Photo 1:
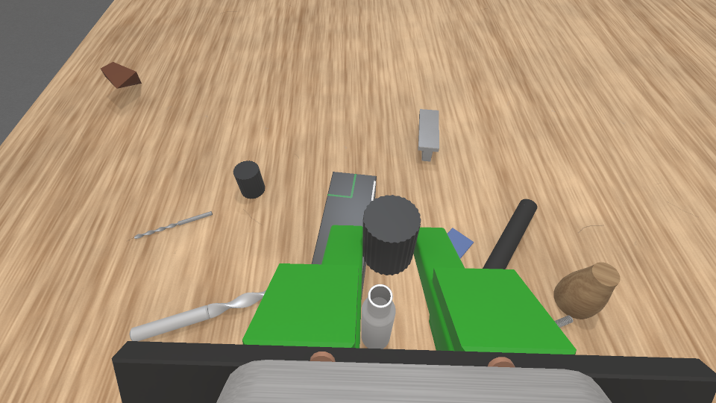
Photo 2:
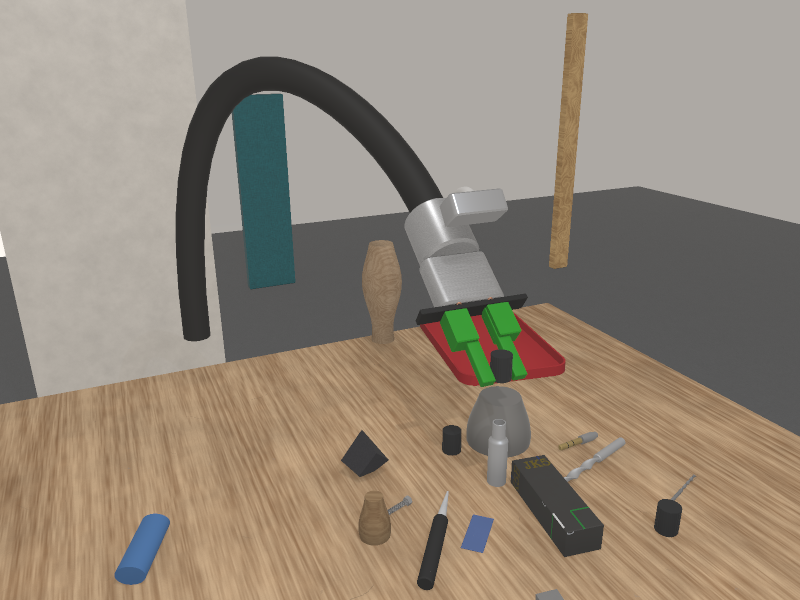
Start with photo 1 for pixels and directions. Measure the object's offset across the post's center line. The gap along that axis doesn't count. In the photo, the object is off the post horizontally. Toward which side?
The right side
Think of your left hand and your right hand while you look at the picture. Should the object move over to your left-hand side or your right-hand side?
It should move over to the left-hand side.
